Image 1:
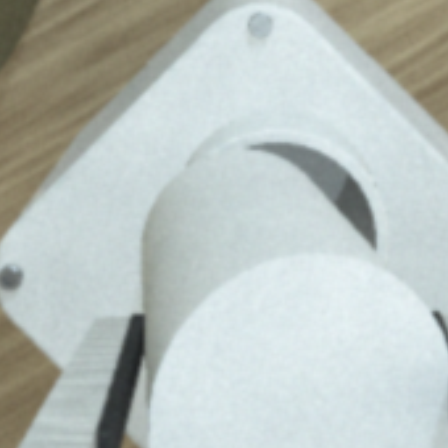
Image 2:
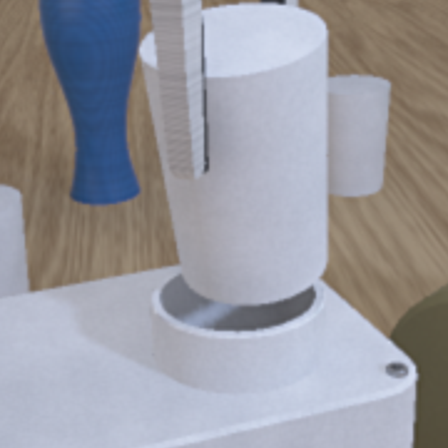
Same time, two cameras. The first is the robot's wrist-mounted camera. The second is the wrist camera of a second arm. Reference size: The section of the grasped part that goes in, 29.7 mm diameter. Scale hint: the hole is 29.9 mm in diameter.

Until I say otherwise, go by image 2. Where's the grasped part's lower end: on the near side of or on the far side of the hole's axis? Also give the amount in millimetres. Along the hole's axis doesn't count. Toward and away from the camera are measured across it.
5 mm to the far side

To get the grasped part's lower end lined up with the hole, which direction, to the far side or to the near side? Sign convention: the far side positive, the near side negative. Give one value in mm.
-5

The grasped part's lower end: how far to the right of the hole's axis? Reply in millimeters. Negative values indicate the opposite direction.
3

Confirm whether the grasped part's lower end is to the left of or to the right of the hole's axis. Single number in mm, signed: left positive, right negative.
-3

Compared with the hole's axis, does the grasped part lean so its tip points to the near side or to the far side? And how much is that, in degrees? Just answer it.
9 deg to the far side

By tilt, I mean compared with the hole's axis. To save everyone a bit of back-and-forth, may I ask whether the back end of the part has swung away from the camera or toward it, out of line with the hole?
Toward

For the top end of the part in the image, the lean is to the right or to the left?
left

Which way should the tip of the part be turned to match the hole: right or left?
Left
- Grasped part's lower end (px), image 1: (237, 245)
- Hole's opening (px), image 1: (277, 241)
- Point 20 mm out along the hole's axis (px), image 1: (279, 298)
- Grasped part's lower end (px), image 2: (253, 261)
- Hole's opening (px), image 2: (237, 294)
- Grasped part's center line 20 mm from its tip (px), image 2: (244, 171)
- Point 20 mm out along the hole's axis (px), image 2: (234, 196)
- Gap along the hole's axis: 5 mm
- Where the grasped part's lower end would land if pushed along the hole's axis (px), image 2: (253, 282)
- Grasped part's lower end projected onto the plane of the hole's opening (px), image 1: (238, 234)

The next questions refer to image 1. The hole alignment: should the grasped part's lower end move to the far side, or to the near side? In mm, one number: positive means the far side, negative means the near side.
1
